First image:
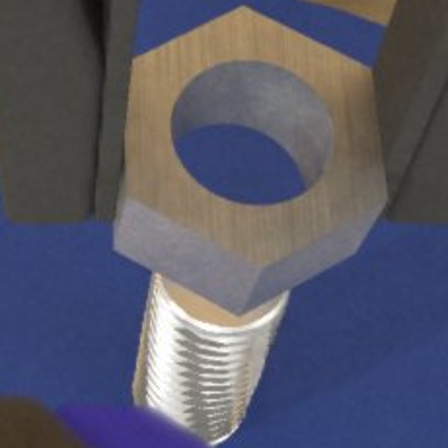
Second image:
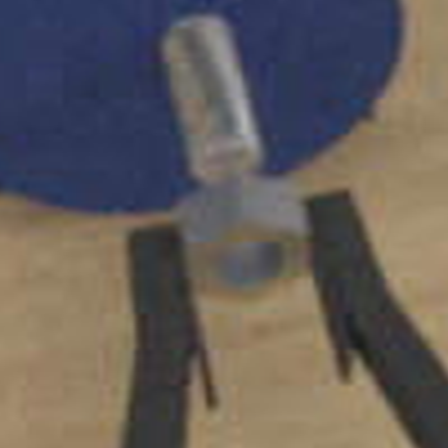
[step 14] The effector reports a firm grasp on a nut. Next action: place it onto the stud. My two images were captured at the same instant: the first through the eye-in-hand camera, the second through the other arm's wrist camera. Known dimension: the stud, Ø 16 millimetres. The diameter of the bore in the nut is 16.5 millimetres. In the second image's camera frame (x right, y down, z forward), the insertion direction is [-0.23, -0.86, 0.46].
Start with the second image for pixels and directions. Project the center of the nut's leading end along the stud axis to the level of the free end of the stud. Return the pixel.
(228, 175)
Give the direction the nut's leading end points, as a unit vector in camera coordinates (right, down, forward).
[-0.20, -0.82, 0.54]
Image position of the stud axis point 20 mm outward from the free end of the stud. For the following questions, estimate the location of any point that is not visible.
(245, 241)
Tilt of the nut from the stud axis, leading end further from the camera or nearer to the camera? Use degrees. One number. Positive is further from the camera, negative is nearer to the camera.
5
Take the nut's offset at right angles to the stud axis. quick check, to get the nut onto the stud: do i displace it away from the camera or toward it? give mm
toward the camera, 4.4 mm
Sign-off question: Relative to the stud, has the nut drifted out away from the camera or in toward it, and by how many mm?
Out away from the camera, 4.4 mm
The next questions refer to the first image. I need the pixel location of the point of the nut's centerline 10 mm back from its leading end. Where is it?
(246, 147)
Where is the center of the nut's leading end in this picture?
(230, 190)
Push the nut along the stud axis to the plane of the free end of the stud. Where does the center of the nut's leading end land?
(218, 236)
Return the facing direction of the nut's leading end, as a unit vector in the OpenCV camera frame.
[-0.03, 0.43, 0.90]
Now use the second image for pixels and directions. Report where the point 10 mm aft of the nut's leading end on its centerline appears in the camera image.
(246, 250)
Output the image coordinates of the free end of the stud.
(227, 164)
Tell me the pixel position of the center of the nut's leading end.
(238, 214)
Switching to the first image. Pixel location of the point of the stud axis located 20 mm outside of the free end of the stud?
(248, 177)
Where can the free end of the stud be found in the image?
(223, 269)
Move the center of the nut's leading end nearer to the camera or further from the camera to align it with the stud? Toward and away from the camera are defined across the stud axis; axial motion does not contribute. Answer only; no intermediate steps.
Nearer
